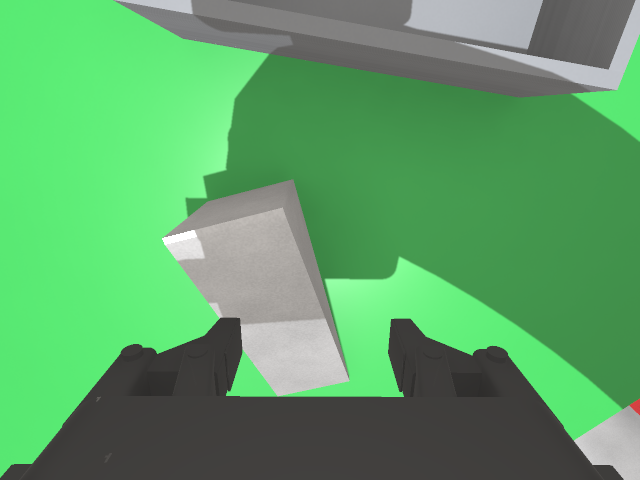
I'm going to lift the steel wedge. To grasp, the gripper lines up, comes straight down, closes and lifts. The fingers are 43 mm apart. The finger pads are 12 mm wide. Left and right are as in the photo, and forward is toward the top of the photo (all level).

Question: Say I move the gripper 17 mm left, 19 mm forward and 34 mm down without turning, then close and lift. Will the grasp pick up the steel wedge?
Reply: No

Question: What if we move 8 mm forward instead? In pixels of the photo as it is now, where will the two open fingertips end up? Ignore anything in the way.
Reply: (239, 312) and (391, 313)

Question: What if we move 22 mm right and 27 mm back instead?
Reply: (317, 406) and (453, 407)
